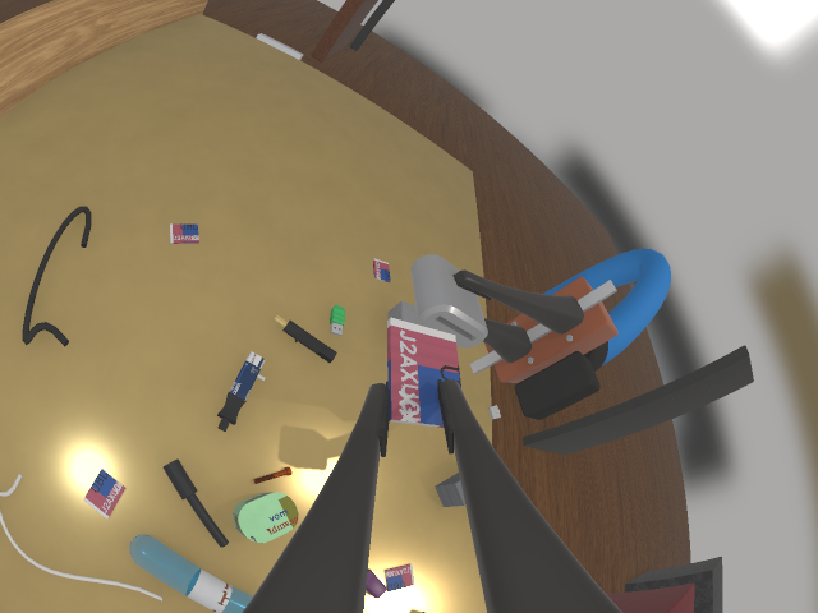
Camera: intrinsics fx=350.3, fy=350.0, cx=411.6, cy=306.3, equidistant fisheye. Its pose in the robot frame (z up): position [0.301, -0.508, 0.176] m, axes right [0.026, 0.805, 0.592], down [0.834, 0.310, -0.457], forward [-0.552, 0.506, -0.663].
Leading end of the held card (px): (422, 327)
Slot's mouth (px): (457, 329)
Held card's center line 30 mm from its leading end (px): (428, 418)
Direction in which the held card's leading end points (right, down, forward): [-0.04, -0.81, 0.58]
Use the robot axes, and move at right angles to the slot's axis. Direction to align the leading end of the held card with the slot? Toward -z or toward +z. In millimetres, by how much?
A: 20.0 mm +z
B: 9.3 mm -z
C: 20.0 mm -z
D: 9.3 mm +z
B
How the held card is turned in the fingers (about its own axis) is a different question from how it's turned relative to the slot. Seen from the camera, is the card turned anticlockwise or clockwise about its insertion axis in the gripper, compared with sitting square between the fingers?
Clockwise
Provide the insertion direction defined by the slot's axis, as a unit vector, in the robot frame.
[-0.99, 0.00, -0.14]
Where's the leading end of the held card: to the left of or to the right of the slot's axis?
Left
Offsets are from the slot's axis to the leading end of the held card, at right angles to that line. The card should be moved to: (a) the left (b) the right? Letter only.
b
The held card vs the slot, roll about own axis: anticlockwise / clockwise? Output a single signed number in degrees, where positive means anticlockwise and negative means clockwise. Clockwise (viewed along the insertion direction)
+16
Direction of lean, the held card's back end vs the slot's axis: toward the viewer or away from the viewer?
Away
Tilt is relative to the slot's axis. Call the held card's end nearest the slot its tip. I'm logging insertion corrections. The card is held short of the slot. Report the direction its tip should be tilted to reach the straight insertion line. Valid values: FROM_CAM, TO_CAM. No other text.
FROM_CAM
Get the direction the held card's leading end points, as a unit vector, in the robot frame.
[-1.00, 0.01, -0.04]
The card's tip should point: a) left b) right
a
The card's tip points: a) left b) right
b
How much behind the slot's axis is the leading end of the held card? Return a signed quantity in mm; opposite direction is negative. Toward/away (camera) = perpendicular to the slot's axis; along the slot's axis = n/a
-26.2
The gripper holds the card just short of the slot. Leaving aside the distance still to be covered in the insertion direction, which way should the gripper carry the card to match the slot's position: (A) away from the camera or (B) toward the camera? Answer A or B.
A
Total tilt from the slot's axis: 6°
